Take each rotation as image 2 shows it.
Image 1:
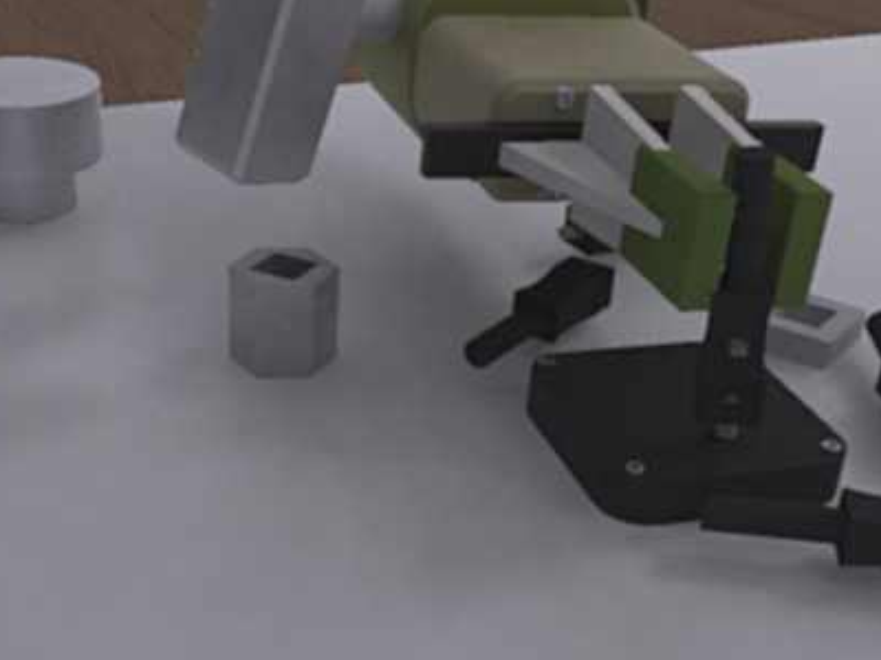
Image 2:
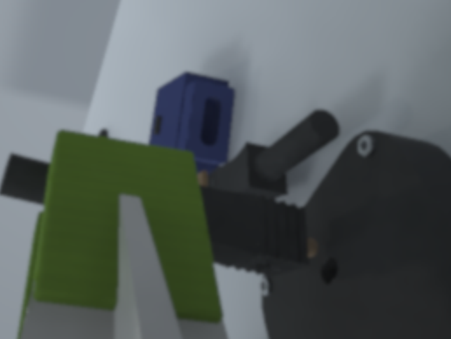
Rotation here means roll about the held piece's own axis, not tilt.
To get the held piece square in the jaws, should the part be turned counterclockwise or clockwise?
counterclockwise
